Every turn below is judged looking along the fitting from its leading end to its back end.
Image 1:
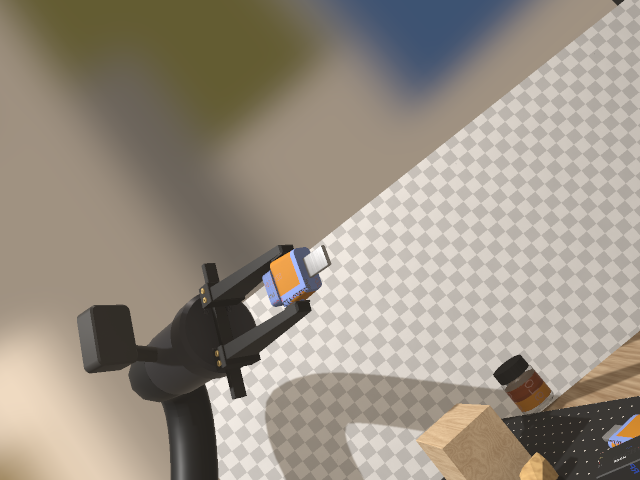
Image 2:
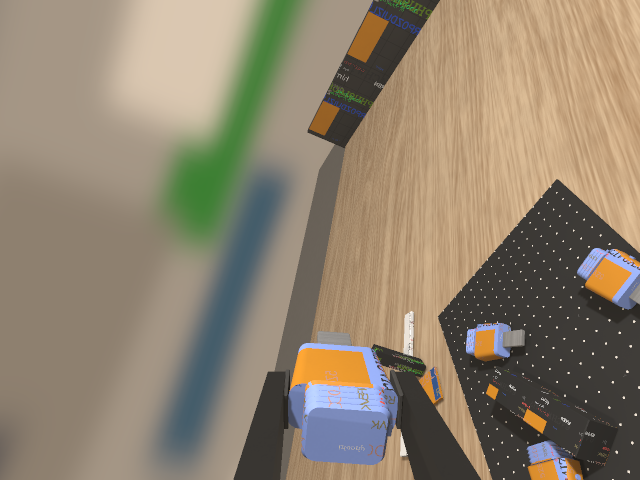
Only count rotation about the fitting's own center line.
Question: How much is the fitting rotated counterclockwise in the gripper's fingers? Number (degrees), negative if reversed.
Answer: 4.7

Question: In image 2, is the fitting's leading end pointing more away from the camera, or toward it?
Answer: Away

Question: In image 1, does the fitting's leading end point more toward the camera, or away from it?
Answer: Toward
